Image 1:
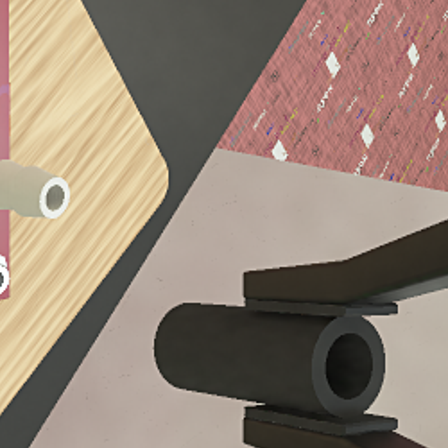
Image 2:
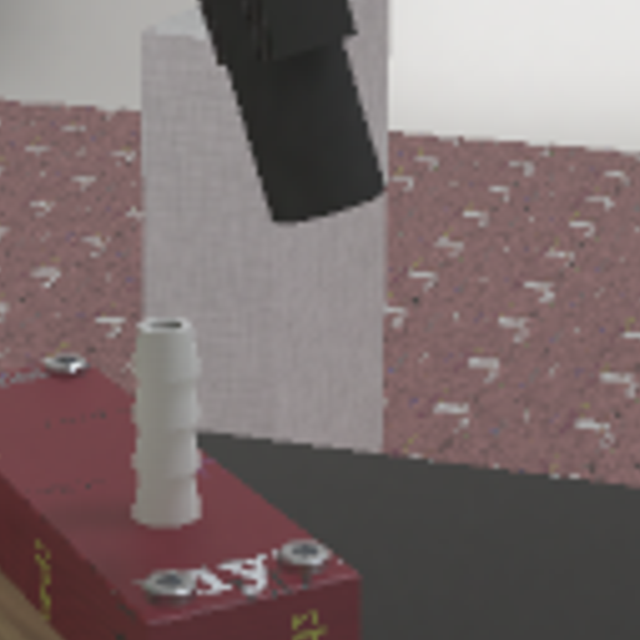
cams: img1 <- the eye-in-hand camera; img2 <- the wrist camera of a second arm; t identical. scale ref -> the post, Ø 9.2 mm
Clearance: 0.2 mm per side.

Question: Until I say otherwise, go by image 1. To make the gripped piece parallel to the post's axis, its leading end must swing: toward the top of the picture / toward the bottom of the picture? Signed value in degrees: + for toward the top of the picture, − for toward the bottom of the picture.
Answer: 9
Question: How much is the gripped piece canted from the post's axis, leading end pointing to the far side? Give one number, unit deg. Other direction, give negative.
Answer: 16
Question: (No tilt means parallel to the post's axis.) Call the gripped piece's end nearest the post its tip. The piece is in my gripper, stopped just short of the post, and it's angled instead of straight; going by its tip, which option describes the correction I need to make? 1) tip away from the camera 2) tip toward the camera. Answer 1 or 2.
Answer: 2
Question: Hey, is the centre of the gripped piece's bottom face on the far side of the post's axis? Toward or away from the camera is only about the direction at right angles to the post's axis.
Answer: Yes
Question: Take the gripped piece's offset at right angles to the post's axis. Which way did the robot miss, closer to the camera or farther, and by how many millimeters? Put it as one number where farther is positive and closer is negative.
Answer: +20 mm
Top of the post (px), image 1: (54, 197)
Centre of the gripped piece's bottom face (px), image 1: (187, 345)
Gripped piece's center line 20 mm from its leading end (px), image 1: (267, 355)
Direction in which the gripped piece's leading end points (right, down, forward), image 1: [-0.52, 0.00, 0.85]
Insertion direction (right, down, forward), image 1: [-0.70, -0.21, 0.69]
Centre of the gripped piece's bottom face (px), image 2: (329, 207)
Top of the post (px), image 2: (165, 325)
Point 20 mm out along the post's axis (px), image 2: (164, 181)
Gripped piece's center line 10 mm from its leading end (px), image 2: (307, 130)
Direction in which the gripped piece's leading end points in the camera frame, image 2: [0.28, 0.96, 0.11]
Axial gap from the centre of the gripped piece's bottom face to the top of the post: 21 mm
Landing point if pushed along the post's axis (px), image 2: (327, 366)
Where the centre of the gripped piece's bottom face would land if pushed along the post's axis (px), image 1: (98, 314)
